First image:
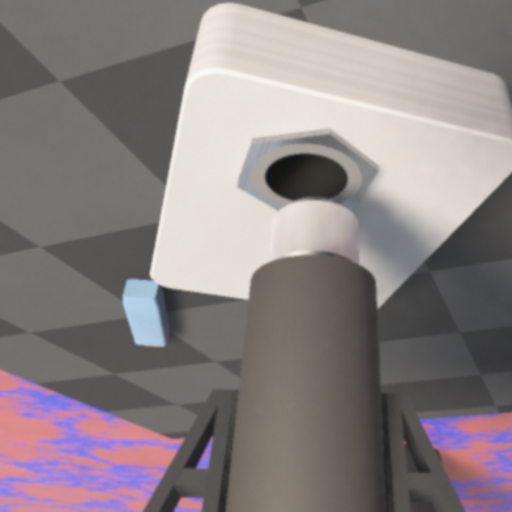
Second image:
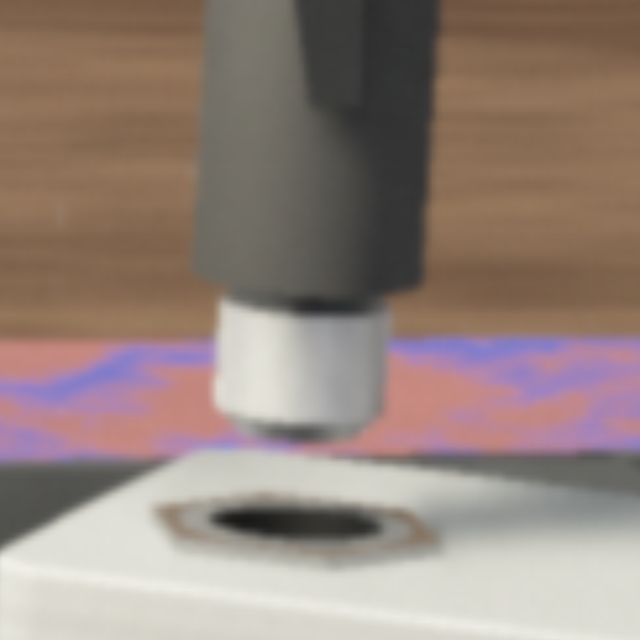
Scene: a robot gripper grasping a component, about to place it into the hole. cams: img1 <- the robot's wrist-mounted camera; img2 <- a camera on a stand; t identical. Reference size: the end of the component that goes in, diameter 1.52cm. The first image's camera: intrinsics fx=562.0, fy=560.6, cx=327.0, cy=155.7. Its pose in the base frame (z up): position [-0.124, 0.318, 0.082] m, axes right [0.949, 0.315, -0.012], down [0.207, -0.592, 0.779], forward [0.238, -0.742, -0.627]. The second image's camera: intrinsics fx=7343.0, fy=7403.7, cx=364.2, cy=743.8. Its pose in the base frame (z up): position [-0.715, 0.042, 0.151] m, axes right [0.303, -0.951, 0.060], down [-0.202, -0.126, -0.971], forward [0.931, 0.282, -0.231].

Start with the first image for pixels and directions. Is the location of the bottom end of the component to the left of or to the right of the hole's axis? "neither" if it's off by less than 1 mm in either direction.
right
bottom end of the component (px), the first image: (315, 213)
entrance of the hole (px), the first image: (306, 179)
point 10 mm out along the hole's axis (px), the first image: (304, 224)
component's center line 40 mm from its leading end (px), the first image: (308, 461)
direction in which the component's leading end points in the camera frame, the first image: [0.01, -0.78, 0.63]
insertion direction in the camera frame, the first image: [0.01, -0.78, 0.63]
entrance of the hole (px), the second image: (295, 524)
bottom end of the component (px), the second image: (298, 432)
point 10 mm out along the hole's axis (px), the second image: (302, 413)
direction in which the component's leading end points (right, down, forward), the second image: [-0.06, 0.97, 0.23]
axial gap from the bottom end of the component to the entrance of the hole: 7.9 mm
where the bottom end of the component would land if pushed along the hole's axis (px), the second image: (293, 519)
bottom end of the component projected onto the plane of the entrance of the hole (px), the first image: (316, 178)
